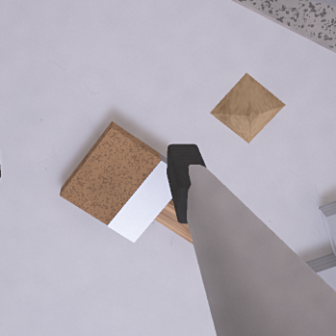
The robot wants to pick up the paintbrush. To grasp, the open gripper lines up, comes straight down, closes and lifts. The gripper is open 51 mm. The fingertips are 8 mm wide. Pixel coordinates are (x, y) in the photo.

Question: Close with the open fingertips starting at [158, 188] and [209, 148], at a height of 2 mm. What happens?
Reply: A finger hits the paintbrush on the way in.
